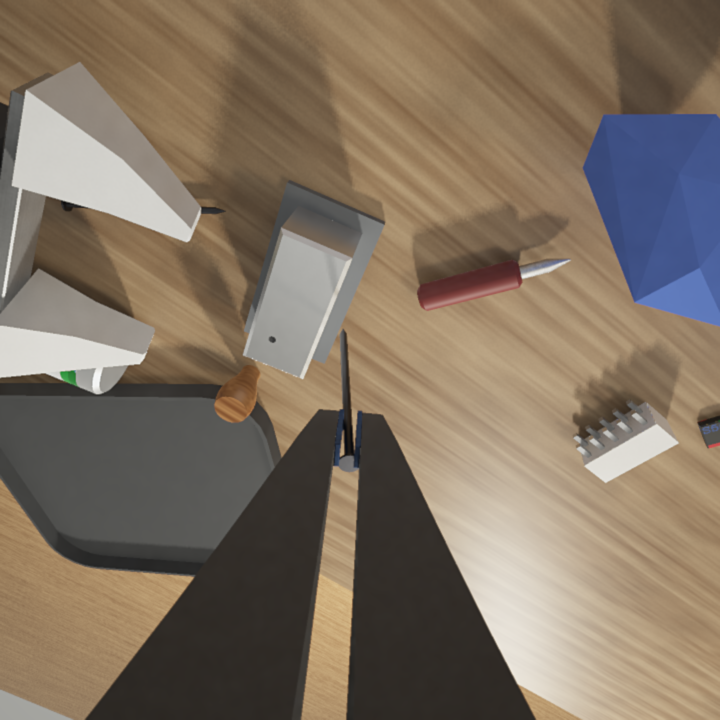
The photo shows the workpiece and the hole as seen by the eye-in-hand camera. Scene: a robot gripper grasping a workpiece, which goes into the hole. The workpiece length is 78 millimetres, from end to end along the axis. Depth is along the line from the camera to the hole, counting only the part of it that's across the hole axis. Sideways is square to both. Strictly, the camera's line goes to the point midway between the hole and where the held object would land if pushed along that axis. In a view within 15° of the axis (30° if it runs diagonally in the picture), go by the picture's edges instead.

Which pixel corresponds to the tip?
(343, 328)
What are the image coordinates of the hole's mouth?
(272, 339)
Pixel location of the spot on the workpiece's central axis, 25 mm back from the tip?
(344, 362)
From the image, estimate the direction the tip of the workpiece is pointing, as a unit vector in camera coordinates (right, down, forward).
[-0.05, -0.56, 0.82]
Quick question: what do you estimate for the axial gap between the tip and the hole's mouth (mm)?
2.9 mm
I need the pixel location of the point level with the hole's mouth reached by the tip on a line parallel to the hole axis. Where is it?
(344, 325)
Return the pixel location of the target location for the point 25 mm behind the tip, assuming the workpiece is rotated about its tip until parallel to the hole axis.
(331, 362)
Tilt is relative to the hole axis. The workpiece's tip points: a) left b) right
a
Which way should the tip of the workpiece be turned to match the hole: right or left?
Right
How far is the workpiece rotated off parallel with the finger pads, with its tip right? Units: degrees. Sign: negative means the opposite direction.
-5.4
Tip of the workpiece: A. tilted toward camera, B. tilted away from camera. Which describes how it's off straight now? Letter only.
B
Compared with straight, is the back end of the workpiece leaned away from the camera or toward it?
Toward the camera
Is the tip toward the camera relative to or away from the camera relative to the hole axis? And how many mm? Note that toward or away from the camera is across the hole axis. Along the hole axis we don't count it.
toward, 22.7 mm
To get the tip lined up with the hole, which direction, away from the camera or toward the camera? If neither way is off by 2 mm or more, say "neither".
away
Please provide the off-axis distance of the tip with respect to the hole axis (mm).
34.6 mm
